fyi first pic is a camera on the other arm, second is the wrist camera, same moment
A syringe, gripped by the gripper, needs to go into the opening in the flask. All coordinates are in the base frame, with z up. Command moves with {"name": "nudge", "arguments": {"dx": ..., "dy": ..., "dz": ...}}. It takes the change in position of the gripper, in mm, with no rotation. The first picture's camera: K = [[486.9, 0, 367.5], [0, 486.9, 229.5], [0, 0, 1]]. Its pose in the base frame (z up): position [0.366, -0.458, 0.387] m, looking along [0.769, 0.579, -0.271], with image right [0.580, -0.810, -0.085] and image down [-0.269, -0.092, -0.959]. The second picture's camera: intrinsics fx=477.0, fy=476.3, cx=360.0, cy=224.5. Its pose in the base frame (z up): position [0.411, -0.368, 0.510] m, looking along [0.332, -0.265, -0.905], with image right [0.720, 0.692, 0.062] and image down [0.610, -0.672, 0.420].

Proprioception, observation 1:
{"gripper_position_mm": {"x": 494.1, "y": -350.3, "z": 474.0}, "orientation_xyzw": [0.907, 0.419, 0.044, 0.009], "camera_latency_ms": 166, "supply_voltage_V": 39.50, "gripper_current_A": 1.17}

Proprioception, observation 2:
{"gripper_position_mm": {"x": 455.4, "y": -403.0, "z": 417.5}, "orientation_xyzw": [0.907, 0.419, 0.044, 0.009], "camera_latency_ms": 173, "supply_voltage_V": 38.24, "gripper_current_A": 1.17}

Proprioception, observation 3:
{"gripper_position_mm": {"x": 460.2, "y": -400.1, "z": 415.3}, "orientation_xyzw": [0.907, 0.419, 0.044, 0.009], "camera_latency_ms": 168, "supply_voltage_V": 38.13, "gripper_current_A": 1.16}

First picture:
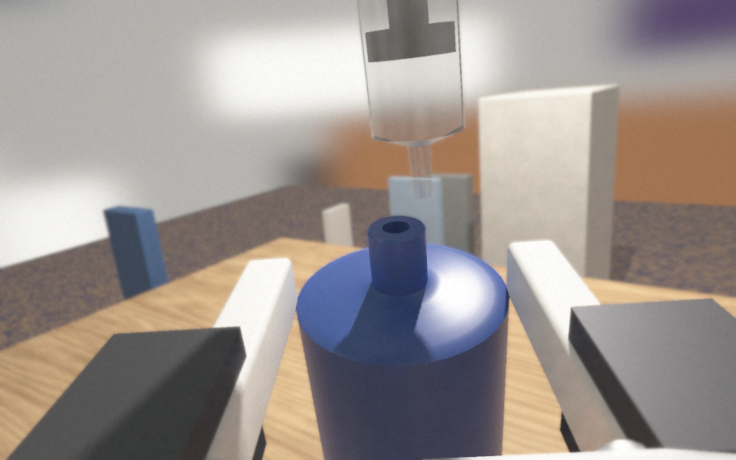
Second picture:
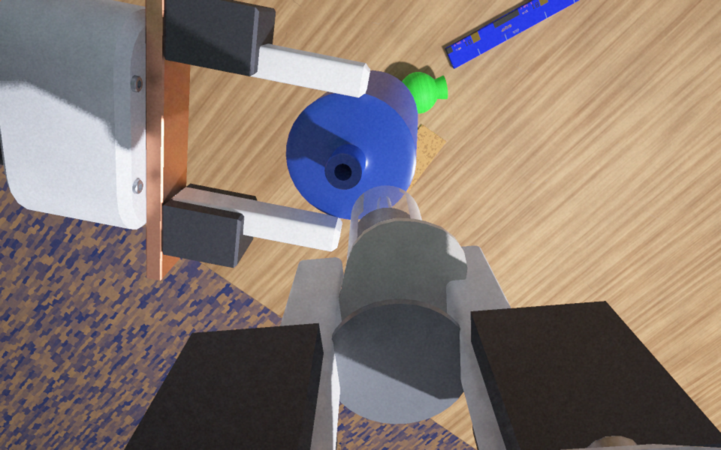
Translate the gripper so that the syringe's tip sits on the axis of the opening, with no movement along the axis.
{"name": "nudge", "arguments": {"dx": -16.5, "dy": -2.5, "dz": -2.8}}
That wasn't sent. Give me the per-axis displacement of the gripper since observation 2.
{"x": 4.8, "y": 2.9, "z": -2.2}
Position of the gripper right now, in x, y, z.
{"x": 460.2, "y": -400.1, "z": 415.3}
